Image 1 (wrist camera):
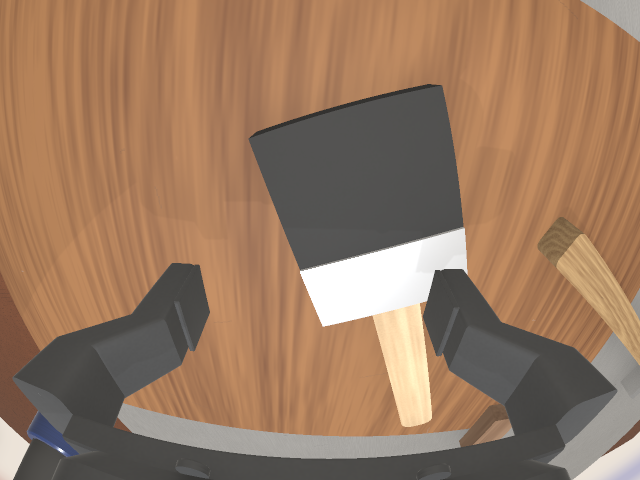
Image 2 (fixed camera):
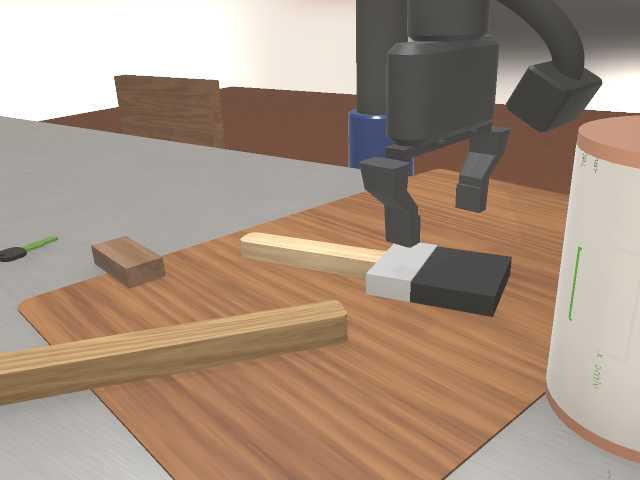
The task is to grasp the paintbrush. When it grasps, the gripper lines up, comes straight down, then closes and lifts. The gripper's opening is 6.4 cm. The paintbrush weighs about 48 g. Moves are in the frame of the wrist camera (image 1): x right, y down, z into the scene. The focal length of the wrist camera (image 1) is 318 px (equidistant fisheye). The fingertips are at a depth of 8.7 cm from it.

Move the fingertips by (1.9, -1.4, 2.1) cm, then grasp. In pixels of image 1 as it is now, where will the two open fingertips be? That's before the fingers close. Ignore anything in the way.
(279, 241) and (458, 245)

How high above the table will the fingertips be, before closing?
0.4 cm

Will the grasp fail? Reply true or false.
true

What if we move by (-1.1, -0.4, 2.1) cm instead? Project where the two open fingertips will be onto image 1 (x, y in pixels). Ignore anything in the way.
(196, 267) and (378, 272)
